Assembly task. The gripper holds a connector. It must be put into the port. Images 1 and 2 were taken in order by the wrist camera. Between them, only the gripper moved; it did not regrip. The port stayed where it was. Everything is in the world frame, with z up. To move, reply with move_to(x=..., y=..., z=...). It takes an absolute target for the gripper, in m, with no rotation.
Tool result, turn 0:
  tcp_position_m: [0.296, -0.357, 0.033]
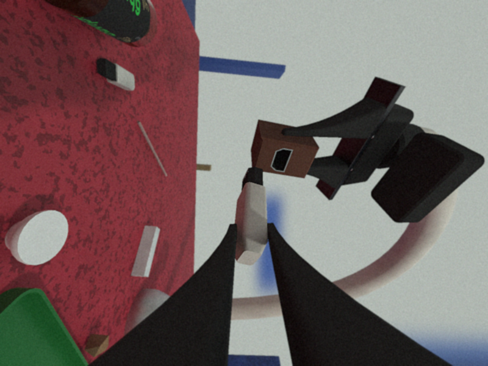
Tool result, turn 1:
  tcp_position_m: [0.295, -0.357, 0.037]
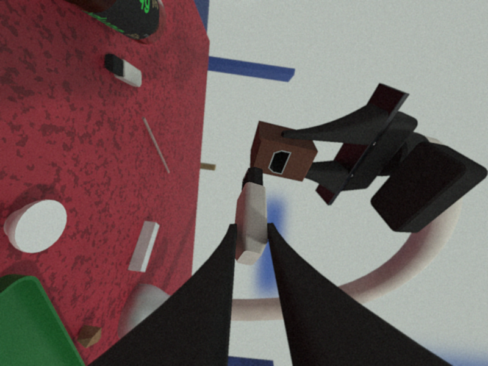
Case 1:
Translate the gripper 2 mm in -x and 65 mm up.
move_to(x=0.293, y=-0.357, z=0.102)

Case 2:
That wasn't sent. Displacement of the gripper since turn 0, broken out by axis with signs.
[-0.001, 0.000, 0.004]
